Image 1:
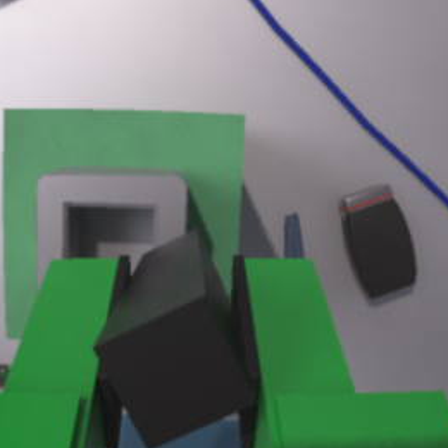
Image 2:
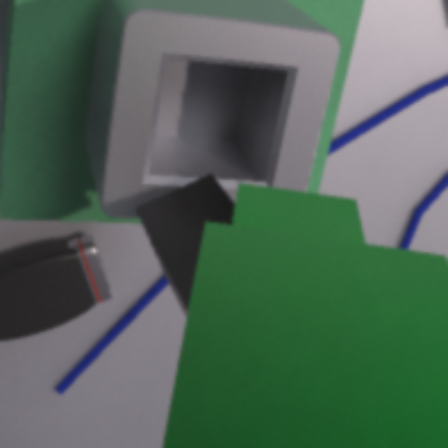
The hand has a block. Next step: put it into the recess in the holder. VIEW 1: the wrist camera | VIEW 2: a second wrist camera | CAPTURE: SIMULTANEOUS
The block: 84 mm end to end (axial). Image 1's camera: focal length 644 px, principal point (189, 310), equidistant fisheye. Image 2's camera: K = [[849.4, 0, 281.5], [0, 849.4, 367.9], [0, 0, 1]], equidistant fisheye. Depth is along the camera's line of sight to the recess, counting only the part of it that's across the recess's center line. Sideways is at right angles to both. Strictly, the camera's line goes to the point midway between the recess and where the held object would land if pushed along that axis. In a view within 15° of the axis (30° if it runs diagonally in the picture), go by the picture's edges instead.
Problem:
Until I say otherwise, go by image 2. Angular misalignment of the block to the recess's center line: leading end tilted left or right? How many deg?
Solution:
4° left

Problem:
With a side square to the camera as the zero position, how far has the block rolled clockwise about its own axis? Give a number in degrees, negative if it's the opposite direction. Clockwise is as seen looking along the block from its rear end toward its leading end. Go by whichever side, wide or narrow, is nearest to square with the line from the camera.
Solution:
+8

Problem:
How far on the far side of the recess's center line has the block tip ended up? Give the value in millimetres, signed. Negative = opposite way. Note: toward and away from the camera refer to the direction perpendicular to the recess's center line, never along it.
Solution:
+13.0

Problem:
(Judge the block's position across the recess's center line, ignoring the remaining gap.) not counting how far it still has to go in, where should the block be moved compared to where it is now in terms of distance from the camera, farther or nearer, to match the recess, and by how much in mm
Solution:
nearer, 13.0 mm

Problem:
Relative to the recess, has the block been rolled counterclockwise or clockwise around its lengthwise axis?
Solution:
Counterclockwise

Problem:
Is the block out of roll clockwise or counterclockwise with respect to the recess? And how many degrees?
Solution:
28° counterclockwise

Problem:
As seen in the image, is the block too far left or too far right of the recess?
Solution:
Too far left

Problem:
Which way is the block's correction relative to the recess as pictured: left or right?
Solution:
Right

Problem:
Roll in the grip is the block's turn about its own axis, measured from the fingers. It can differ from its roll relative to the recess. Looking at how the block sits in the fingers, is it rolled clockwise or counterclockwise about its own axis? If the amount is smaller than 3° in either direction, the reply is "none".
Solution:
Counterclockwise

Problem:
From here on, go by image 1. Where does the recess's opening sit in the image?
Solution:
(109, 250)

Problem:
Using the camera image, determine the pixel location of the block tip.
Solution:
(182, 267)

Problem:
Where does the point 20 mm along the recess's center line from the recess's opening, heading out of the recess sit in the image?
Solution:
(101, 267)

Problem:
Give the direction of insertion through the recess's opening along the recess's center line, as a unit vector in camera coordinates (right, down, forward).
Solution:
[-0.03, -0.28, 0.96]

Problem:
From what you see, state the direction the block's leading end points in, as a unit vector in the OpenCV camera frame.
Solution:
[0.00, -0.21, 0.98]

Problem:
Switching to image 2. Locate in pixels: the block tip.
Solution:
(186, 223)

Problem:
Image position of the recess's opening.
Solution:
(219, 125)

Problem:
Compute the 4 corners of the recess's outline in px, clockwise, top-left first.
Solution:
(168, 60), (290, 73), (266, 184), (150, 177)

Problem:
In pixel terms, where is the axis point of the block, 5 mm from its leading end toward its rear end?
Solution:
(194, 235)

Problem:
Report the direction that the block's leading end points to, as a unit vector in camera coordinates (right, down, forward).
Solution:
[-0.35, -0.55, 0.76]

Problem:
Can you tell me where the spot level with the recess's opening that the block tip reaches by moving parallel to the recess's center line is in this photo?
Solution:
(184, 219)

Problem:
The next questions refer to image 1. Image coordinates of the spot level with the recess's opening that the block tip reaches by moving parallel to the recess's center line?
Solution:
(182, 266)

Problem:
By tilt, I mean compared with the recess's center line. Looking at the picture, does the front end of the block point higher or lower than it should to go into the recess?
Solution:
lower

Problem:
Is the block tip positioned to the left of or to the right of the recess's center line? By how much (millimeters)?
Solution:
17.8 mm right

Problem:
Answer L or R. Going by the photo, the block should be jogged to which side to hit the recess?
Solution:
L
